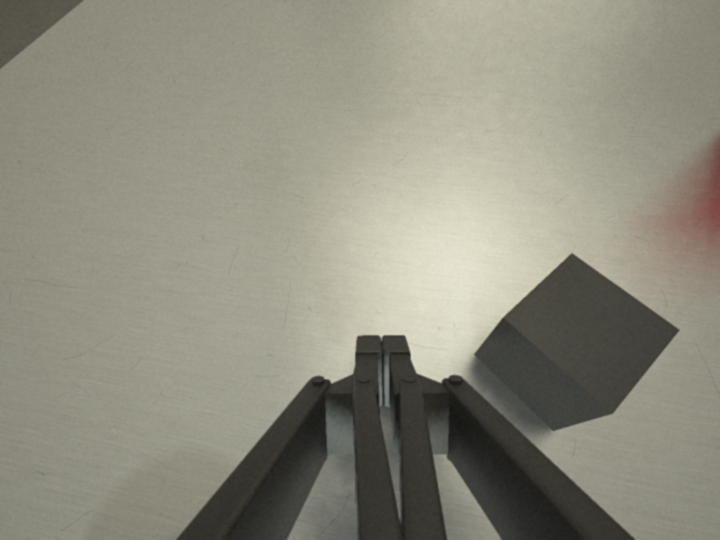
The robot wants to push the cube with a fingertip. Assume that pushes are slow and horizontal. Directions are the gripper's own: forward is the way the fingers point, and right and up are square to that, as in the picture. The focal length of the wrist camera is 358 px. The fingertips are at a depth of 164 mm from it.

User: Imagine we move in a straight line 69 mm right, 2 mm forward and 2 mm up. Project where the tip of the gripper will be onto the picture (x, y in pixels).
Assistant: (533, 354)

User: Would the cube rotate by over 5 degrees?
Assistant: Yes
